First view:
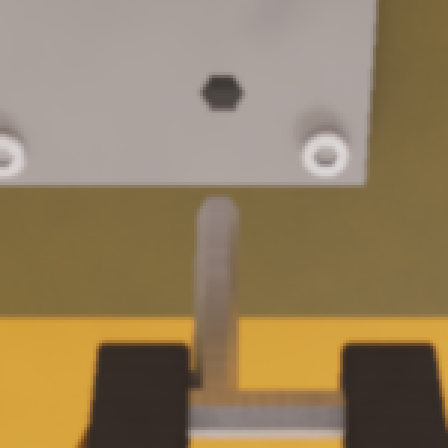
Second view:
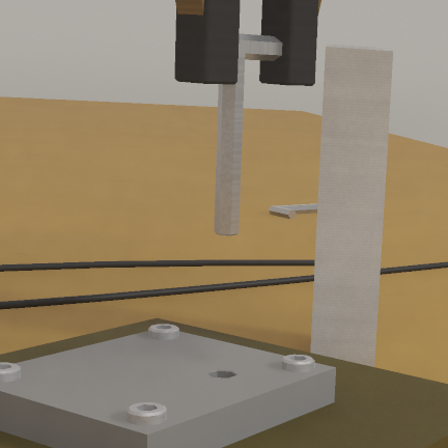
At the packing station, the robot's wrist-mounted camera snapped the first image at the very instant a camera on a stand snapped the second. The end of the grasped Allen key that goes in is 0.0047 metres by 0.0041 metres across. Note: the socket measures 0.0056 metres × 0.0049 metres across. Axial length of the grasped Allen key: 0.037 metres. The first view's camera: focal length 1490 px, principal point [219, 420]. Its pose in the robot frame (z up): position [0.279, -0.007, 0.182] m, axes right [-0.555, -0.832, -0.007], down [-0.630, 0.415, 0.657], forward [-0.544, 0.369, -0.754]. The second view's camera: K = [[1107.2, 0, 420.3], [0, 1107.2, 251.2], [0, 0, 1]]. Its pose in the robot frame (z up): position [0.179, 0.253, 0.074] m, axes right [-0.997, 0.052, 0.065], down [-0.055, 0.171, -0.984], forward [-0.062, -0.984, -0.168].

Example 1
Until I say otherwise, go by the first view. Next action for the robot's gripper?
It's lined up and straight, so slide it straight in.
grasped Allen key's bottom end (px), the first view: [218, 211]
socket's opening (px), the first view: [222, 92]
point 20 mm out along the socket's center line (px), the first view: [221, 177]
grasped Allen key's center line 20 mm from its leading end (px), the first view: [216, 319]
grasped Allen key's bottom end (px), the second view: [226, 234]
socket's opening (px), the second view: [222, 373]
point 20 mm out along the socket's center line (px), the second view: [225, 272]
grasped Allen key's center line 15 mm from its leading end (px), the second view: [228, 154]
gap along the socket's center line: 27.3 mm
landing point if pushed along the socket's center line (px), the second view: [221, 374]
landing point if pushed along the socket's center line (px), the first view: [220, 92]
